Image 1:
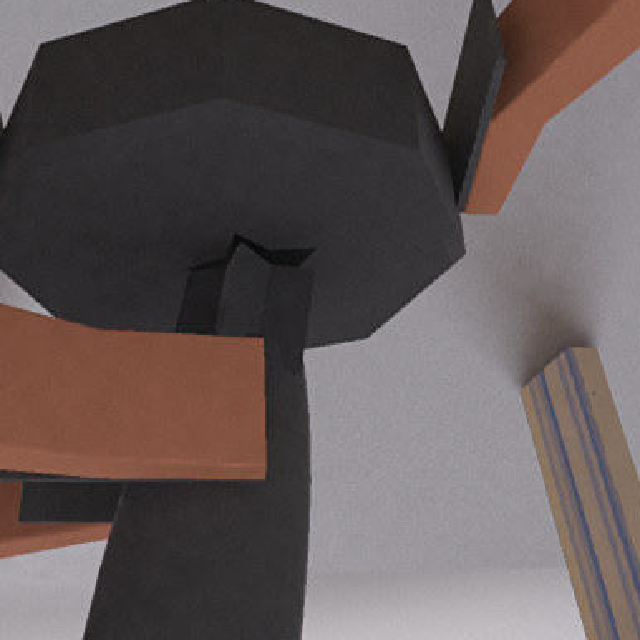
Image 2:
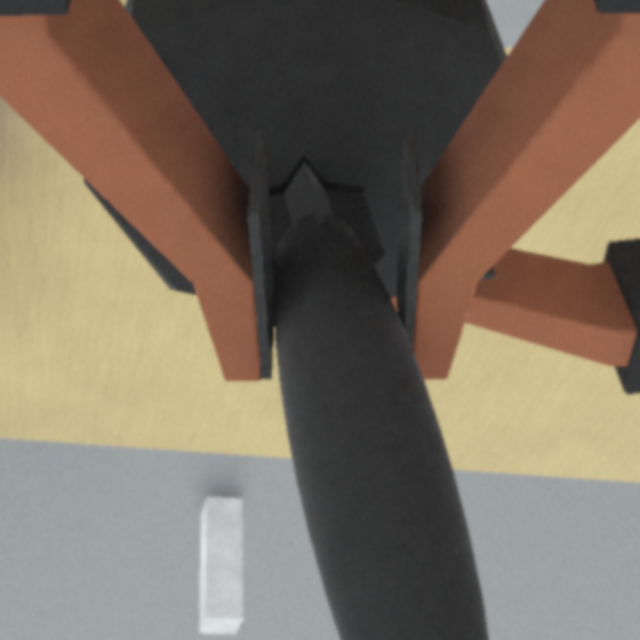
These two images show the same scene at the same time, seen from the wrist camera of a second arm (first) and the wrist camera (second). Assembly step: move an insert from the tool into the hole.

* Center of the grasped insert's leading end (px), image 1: (255, 282)
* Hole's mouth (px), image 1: (256, 269)
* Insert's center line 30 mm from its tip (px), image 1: (211, 529)
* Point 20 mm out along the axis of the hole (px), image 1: (259, 433)
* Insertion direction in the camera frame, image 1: [0.01, -0.80, 0.60]
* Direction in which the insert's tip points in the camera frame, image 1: [0.17, -0.72, 0.67]
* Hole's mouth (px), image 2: (305, 205)
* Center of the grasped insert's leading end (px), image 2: (304, 213)
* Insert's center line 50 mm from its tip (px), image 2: (383, 514)
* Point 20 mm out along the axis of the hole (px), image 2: (313, 324)
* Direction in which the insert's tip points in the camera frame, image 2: [-0.18, -0.62, 0.76]
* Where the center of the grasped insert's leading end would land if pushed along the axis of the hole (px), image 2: (303, 204)
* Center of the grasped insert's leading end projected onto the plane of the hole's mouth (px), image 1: (255, 270)
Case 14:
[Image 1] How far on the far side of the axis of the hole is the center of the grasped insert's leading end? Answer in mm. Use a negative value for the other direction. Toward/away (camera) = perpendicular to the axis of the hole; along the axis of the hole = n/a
+0.2
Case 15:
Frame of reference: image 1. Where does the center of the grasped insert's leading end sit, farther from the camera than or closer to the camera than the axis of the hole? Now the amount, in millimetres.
Farther, 0.2 mm
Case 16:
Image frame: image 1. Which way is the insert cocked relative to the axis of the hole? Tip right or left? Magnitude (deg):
Right, 9°
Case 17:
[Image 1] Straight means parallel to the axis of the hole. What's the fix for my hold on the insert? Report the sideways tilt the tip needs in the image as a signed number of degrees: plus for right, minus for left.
-9°
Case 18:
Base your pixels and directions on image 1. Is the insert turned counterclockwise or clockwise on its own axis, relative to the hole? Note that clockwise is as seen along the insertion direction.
Clockwise
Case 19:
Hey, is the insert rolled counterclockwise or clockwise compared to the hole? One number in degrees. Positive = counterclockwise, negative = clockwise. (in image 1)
-3
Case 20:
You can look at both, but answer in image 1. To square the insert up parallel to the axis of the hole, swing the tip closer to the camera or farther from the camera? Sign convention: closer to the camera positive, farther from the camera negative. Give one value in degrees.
+7
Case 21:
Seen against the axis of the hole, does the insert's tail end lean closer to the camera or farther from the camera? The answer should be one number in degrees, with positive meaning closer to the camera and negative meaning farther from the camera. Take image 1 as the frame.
+7
